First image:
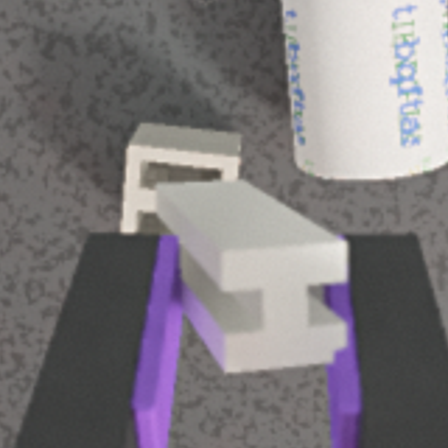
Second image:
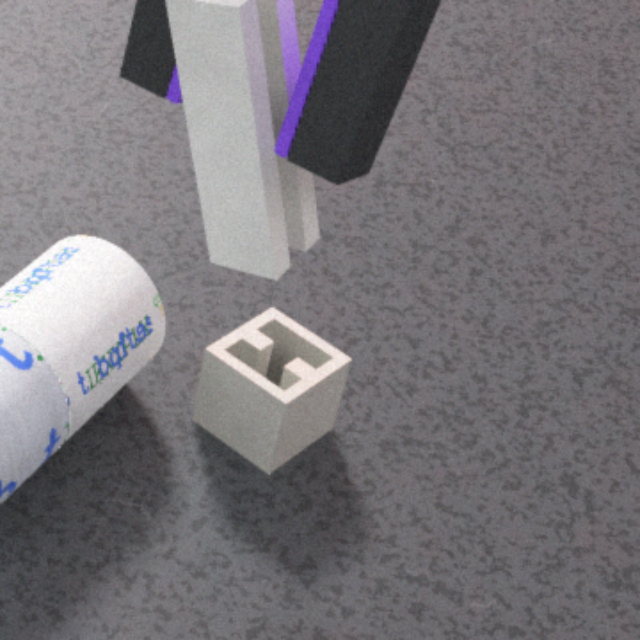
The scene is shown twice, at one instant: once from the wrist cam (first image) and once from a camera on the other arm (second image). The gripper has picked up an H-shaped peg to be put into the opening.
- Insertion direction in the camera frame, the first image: [0.00, -0.15, 0.99]
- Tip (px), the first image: (200, 225)
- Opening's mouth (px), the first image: (178, 204)
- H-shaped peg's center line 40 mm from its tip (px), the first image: (273, 296)
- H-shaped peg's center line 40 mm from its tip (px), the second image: (231, 12)

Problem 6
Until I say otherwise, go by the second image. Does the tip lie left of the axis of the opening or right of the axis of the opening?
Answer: Left

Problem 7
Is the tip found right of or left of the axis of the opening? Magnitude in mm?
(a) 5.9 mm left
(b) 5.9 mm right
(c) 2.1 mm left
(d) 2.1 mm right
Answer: a
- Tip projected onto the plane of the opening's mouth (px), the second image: (244, 348)
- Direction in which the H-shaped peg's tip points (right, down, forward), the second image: [0.17, 0.73, 0.66]

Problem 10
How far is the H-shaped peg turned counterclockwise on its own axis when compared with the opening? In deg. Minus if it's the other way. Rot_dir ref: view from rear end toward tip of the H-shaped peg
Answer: 6

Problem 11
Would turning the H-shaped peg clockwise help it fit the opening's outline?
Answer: Yes.
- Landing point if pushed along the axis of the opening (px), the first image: (209, 185)
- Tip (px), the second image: (265, 250)
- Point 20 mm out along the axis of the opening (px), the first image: (165, 245)
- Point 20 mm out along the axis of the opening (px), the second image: (301, 258)
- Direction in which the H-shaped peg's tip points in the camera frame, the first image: [-0.26, -0.02, 0.97]
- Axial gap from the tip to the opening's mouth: 20.5 mm
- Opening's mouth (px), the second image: (279, 353)

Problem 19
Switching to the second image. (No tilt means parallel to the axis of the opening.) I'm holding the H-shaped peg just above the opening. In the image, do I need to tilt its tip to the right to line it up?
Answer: No

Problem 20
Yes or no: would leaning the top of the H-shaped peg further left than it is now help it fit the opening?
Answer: no

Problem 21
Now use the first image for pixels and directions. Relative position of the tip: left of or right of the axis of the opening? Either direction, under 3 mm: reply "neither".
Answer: Right

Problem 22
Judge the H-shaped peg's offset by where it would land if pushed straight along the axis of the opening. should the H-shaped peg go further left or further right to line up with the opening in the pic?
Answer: further left
